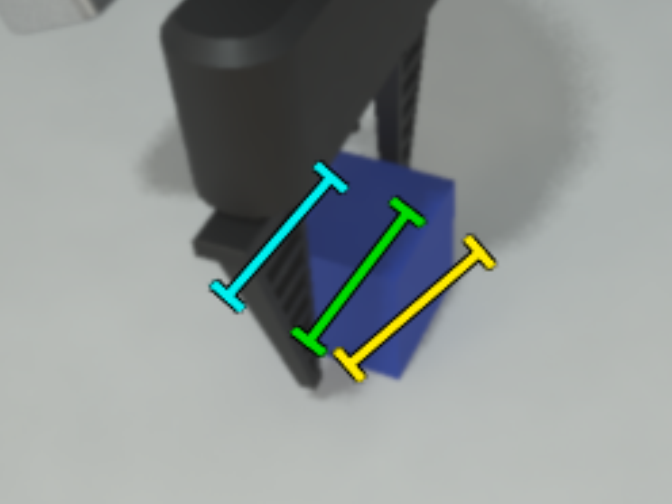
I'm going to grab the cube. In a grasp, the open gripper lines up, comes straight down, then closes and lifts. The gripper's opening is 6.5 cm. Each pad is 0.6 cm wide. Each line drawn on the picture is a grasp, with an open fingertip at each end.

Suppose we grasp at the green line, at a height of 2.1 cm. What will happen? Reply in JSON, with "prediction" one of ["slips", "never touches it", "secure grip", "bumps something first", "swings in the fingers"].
{"prediction": "secure grip"}
